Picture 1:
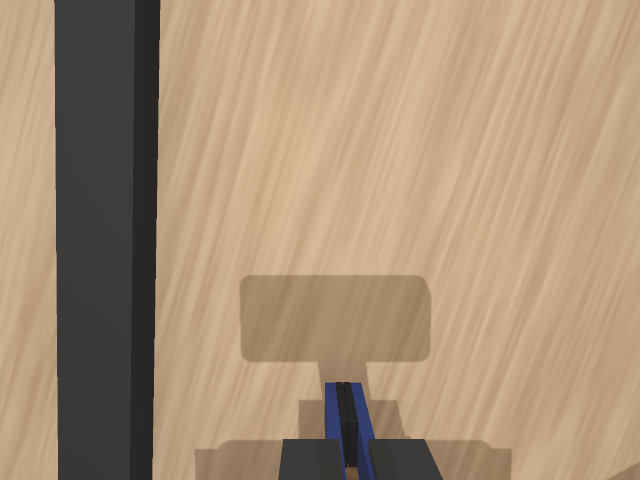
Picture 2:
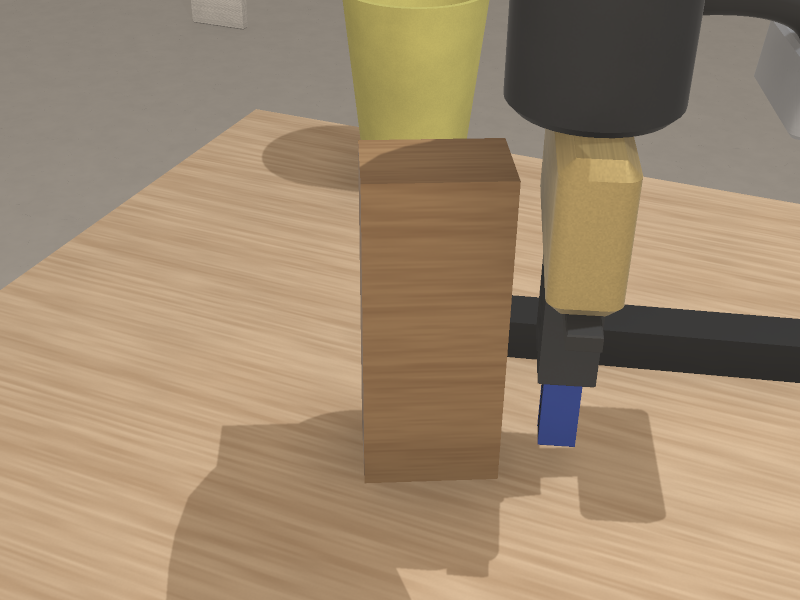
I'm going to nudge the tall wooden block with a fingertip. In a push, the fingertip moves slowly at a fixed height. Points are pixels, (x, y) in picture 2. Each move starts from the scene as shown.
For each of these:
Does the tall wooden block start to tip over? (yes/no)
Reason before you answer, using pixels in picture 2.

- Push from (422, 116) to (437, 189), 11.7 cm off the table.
Center of mass: (431, 318)
The push is 11.7 cm up, and the edge of the base is 1.7 cm past the center of mass.
Tipping takes table friction over about 0.1, and most tables have more.
Answer: yes

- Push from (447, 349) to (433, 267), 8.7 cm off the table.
Center of mass: (431, 318)
The push is 8.7 cm up, and the edge of the base is 1.7 cm past the center of mass.
Tipping takes table friction over about 0.2, and most tables have more.
Answer: yes
